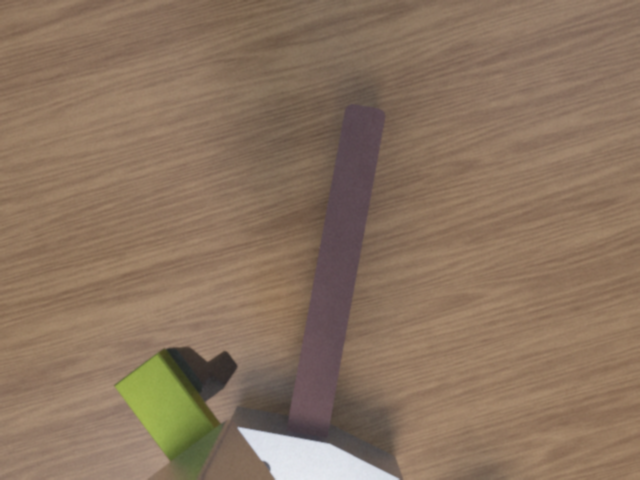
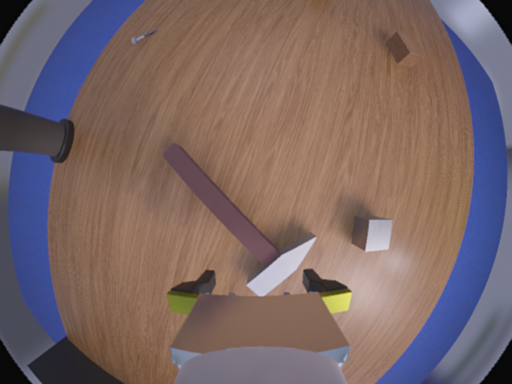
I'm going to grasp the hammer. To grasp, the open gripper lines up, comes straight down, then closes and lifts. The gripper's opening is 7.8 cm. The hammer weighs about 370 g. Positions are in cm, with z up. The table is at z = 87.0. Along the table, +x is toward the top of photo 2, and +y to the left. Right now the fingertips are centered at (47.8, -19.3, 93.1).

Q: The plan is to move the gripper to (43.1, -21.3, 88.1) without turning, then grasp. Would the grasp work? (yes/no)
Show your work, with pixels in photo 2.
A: Open fingertips: (243, 293) and (306, 291)
Their height above the table: 1.1 cm
Way in: clear.
The fingers overlap it by 1.3 cm from their tips.
They only catch its edge, so the first finger pushes it aside.
Answer: no
